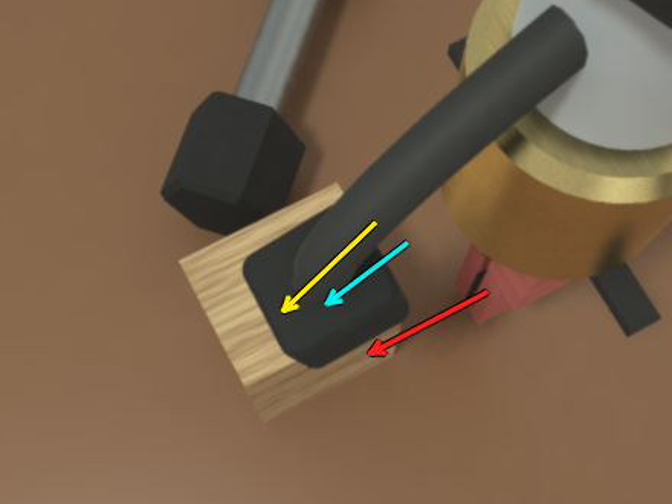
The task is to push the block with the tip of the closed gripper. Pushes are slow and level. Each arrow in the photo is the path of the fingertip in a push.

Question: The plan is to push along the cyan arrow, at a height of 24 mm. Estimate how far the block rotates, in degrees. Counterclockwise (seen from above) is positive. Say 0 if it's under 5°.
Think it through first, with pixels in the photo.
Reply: The push goes from (406, 243) to (327, 303).
In the photo, it goes mostly left.
The center of mass is at (297, 313). Projected to the push's height, it's at (298, 323).
The push's line passes through the center of mass.
Pushing left, through the center of mass, slides it with almost no turn.
Answer: 0
